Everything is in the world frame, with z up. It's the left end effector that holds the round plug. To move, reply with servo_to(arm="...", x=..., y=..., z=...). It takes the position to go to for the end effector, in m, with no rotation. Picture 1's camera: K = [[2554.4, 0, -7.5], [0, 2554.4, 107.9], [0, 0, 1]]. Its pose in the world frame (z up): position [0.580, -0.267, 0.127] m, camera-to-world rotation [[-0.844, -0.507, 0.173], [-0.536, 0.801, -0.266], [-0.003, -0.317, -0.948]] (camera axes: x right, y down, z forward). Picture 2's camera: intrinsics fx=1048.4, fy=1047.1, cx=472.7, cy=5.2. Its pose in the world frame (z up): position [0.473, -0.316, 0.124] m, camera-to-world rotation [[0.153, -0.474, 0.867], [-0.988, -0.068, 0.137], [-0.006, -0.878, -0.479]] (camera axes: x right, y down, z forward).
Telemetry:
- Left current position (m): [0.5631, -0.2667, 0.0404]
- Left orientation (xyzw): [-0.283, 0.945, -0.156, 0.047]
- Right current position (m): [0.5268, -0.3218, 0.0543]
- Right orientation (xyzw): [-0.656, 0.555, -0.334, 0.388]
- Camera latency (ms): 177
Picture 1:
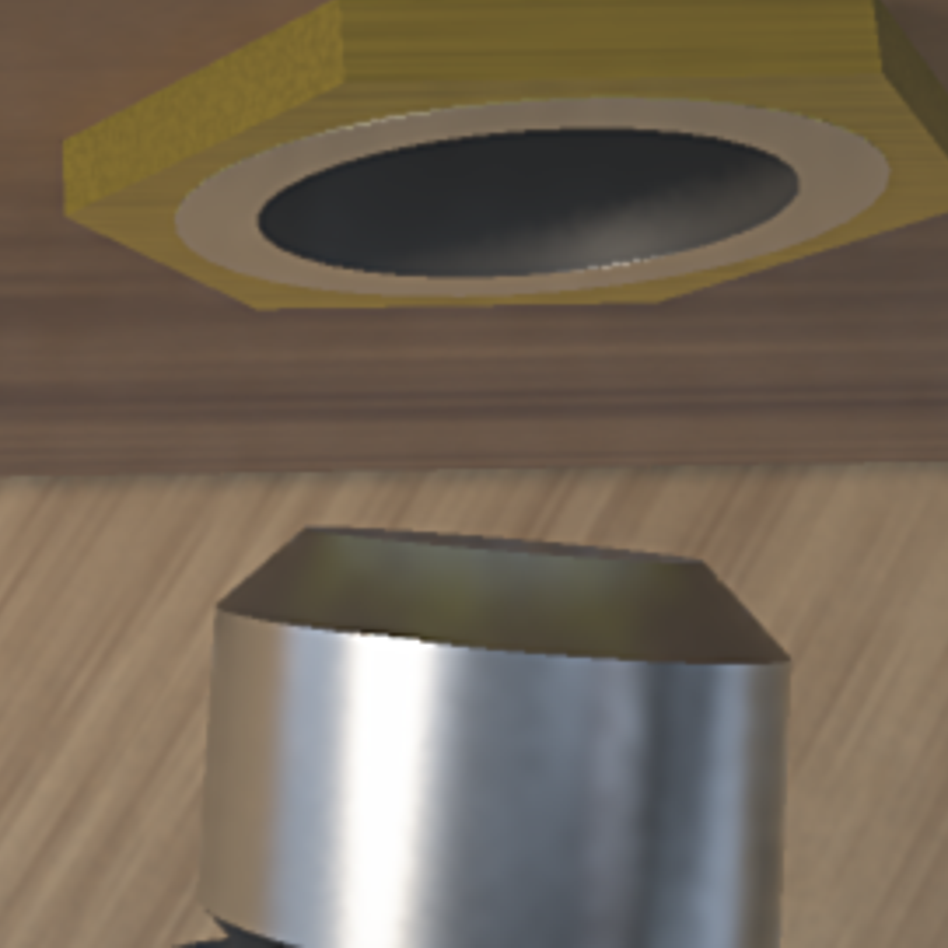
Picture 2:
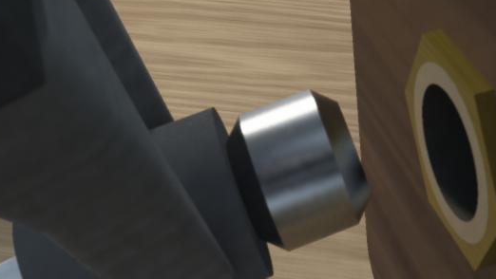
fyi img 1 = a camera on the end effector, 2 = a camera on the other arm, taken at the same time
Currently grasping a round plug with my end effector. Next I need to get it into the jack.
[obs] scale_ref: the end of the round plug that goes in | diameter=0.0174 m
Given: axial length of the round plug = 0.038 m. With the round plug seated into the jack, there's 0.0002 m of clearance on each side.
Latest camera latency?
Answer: 177 ms
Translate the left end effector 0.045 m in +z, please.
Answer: servo_to(arm="left", x=0.5631, y=-0.2667, z=0.0854)
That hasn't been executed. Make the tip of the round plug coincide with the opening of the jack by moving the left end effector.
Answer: servo_to(arm="left", x=0.5676, y=-0.2776, z=0.0376)
